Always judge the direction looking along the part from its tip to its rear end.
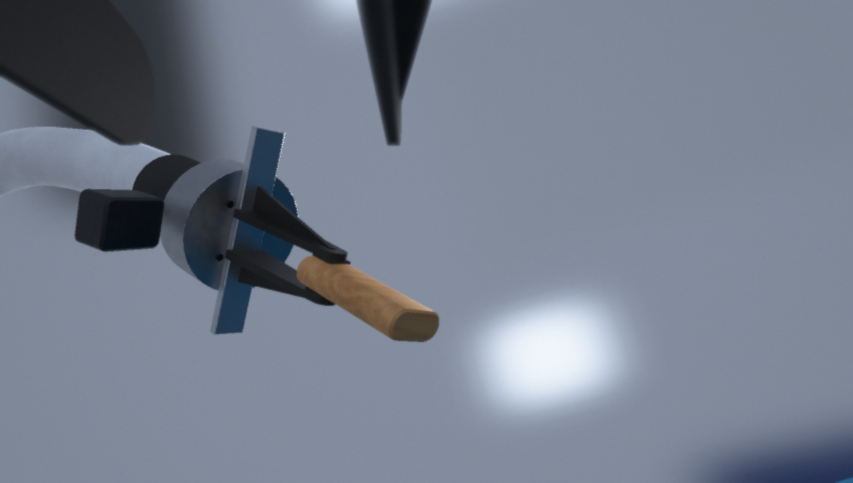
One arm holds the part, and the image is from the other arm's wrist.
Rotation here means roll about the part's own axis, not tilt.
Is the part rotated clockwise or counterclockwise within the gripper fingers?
clockwise
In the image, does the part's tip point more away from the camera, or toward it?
toward
